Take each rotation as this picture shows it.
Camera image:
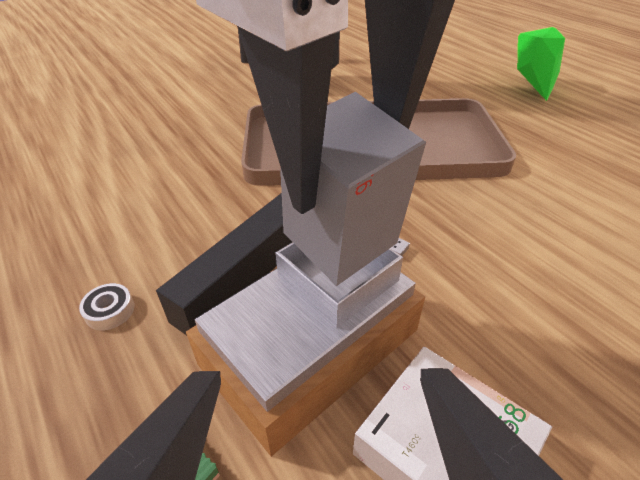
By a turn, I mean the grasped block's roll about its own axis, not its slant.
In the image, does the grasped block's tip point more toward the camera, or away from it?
Away
